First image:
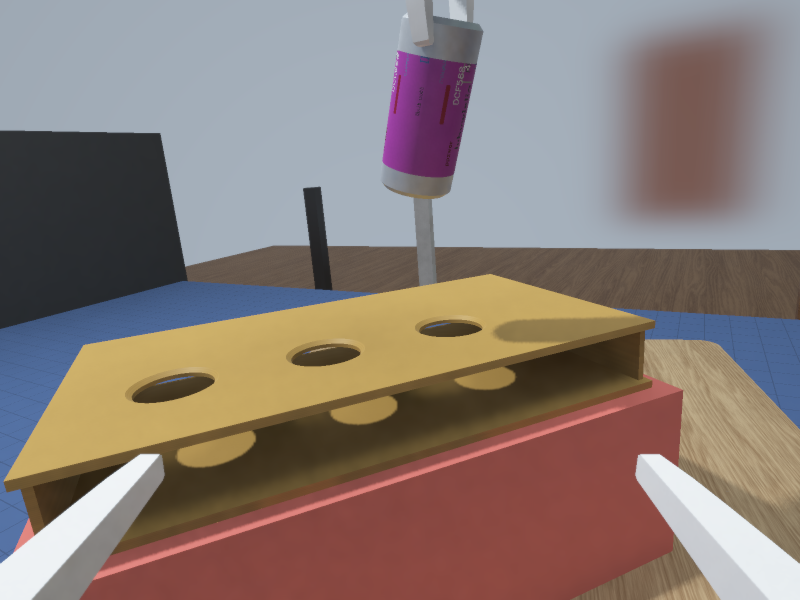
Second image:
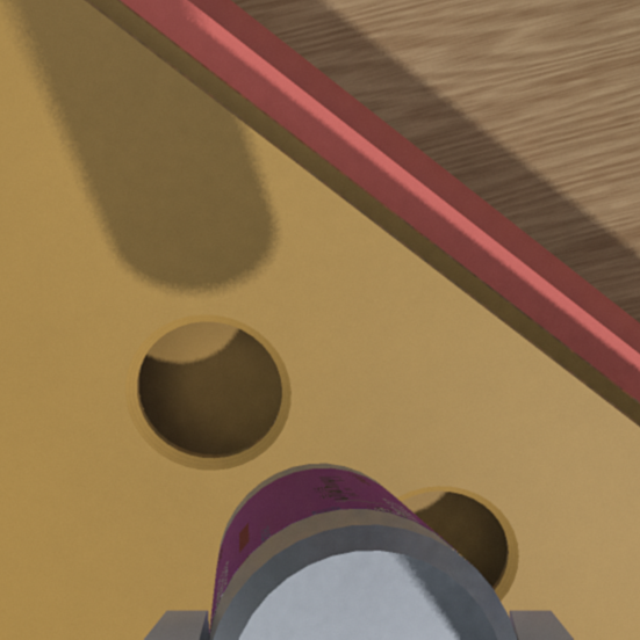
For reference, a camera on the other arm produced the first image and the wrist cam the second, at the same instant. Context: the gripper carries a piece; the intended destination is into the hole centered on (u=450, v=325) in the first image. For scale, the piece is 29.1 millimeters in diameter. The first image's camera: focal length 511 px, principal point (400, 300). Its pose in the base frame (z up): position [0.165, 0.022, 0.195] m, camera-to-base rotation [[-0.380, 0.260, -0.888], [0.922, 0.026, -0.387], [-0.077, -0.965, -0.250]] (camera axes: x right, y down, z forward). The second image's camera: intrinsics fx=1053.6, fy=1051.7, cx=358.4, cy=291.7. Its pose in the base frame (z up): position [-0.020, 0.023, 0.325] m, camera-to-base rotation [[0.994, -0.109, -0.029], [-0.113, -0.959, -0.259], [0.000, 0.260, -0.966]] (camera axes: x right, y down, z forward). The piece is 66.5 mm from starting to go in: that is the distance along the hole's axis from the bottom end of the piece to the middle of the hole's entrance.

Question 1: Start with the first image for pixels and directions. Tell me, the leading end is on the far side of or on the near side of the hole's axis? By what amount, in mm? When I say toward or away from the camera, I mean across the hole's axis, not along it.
22.2 mm to the near side
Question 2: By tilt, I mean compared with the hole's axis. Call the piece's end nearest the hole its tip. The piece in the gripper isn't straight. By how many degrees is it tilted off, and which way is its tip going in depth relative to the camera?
14°, tip away from the camera
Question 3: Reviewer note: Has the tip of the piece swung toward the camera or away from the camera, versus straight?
The tip has swung 14° away from the camera.
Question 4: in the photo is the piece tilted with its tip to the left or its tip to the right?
left
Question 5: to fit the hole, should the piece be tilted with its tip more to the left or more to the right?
right
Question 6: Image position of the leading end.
(414, 188)
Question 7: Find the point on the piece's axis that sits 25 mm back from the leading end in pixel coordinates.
(425, 125)
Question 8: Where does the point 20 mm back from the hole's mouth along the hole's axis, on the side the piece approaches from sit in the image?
(448, 284)
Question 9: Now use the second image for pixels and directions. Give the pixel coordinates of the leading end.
(317, 561)
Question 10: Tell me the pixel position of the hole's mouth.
(208, 394)
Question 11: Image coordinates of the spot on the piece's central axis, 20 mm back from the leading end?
(329, 591)
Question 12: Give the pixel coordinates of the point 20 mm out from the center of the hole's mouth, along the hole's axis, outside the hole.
(193, 431)
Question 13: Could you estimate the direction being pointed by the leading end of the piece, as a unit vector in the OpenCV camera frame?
[-0.11, 0.06, 0.99]
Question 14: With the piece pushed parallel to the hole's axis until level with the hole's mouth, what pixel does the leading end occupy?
(329, 399)
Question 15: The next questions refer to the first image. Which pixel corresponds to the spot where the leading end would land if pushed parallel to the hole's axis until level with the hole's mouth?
(425, 342)
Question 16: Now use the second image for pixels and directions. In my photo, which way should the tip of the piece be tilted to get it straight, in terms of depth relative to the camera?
Toward the camera
